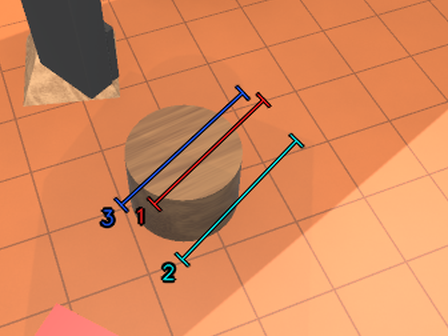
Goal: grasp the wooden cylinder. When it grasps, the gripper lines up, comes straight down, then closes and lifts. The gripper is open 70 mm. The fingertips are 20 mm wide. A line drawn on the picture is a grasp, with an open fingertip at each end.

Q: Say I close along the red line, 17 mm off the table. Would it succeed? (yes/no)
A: no
